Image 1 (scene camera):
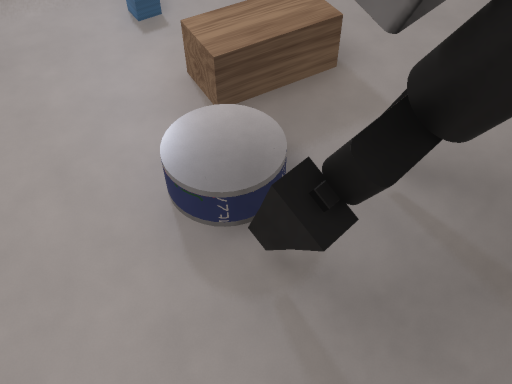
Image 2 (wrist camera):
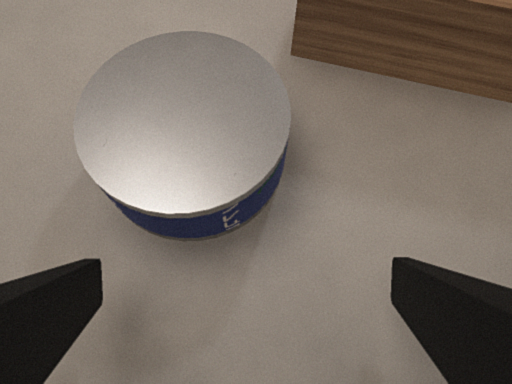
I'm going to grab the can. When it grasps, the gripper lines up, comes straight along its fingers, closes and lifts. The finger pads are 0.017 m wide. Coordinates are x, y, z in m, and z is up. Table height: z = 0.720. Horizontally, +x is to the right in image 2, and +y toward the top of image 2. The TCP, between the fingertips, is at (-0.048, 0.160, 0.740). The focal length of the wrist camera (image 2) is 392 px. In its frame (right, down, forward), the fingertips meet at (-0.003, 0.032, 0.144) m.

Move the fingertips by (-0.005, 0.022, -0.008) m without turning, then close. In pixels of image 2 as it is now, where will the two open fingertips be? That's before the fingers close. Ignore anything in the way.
(105, 228) and (365, 227)

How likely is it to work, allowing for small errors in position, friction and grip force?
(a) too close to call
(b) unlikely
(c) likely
b

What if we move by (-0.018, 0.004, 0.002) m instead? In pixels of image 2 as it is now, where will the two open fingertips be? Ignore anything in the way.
(52, 268) and (342, 266)

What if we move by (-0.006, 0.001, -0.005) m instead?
(91, 280) and (371, 279)

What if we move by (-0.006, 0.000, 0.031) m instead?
(43, 260) and (404, 258)
